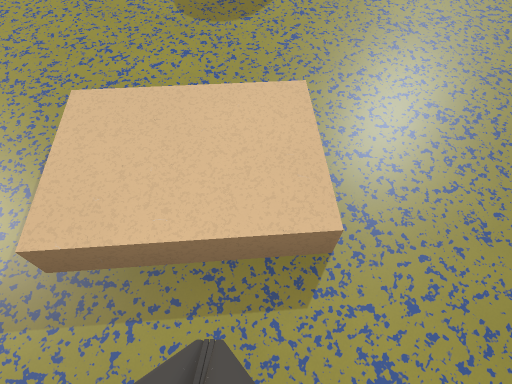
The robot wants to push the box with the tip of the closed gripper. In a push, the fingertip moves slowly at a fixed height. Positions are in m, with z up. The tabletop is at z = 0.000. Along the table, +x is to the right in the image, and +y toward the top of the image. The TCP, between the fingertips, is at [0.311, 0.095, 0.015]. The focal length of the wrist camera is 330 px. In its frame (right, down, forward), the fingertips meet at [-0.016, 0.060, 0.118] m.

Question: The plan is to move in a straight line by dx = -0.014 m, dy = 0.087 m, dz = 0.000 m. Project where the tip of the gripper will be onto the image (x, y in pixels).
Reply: [194, 167]

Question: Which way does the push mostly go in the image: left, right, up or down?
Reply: up

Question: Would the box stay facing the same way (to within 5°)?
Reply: Yes
